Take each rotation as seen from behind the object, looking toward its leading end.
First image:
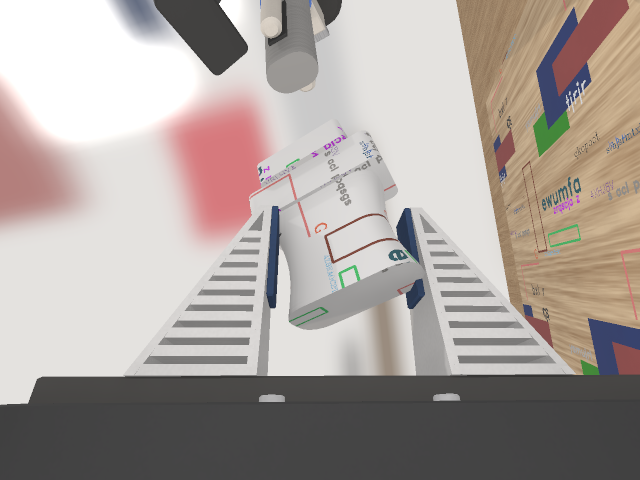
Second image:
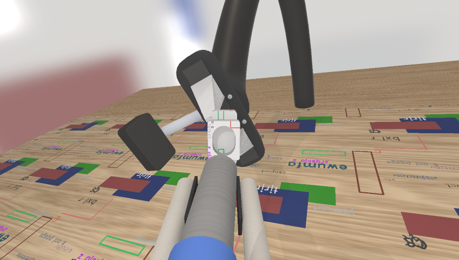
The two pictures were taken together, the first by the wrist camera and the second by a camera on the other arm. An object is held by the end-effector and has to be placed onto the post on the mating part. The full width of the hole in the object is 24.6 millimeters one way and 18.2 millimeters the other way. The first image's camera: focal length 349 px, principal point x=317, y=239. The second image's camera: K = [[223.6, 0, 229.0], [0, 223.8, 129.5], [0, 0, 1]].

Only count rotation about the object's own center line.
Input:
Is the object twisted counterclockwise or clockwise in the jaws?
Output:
Counterclockwise

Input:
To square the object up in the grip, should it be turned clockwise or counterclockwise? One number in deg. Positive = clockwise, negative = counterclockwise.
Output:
30.3
